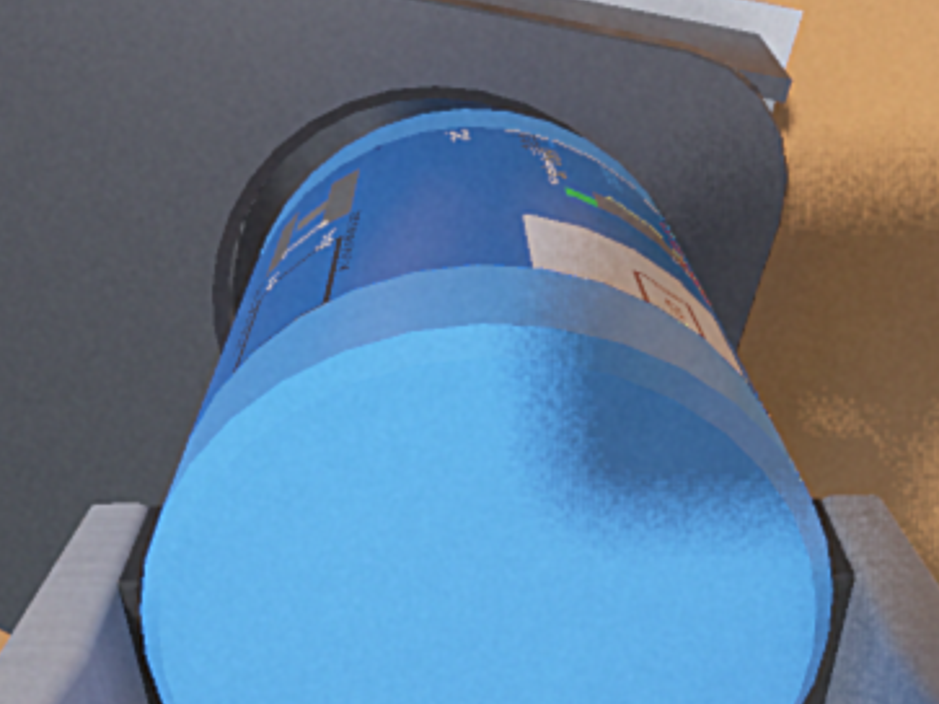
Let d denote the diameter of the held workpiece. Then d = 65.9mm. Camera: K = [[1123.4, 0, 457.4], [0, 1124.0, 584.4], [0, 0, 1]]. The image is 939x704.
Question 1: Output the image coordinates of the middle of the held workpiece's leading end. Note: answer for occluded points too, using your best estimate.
[469, 335]
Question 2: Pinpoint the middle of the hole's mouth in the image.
[440, 332]
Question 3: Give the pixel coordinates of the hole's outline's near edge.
[481, 106]
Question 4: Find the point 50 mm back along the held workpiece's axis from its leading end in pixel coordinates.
[479, 506]
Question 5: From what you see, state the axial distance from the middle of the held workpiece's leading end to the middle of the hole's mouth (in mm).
2.9 mm
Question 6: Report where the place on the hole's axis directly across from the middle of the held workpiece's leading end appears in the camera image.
[439, 340]
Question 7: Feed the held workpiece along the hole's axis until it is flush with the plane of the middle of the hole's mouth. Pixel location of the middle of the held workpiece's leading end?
[470, 327]
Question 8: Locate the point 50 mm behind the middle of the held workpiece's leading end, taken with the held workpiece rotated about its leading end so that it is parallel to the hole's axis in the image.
[440, 511]
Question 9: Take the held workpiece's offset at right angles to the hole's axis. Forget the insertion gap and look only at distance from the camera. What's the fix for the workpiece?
Move it away from the camera.
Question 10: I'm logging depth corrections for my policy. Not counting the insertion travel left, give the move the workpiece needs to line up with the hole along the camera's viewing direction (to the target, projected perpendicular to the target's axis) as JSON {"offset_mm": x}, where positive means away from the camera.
{"offset_mm": 1.7}
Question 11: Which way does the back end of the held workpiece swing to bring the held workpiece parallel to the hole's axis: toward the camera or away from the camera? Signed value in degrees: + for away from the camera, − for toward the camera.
1.8
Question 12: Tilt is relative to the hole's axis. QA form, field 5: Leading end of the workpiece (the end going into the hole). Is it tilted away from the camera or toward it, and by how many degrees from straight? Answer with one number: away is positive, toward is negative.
1.8°
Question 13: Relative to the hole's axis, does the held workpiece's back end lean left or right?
right
